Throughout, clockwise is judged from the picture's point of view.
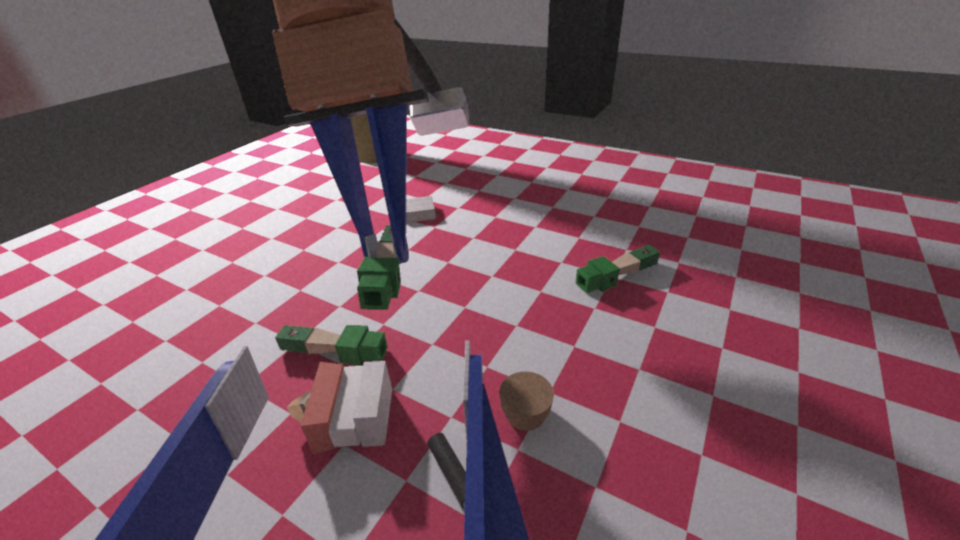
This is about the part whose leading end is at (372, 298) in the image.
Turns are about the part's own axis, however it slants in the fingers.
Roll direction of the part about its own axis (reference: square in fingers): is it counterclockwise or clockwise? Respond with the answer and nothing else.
Clockwise
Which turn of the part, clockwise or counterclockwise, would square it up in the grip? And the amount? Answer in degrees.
Counterclockwise, 11°
